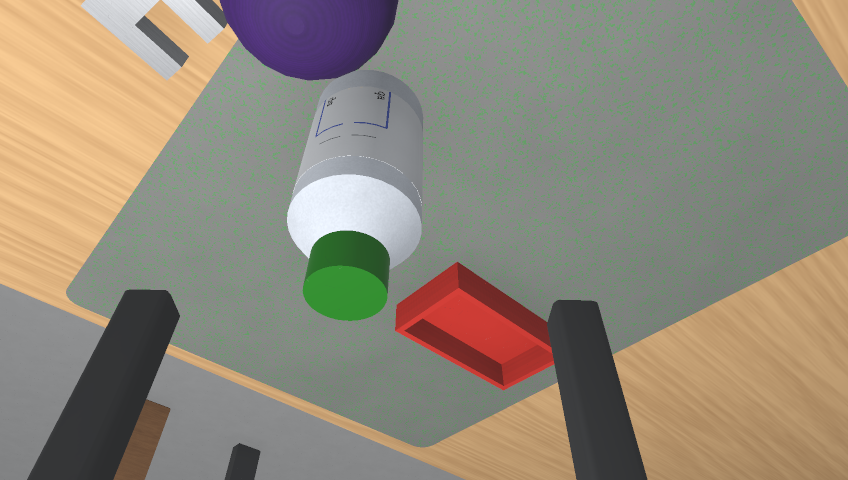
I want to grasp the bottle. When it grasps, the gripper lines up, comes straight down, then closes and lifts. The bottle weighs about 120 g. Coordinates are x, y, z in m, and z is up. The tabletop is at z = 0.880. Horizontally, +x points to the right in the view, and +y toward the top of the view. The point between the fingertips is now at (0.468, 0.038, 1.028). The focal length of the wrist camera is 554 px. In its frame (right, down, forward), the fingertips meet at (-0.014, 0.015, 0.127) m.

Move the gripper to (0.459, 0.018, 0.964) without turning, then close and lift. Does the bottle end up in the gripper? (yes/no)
no

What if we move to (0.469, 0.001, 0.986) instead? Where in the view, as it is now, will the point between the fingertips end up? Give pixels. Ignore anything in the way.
(386, 279)

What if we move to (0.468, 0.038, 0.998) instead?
(373, 221)
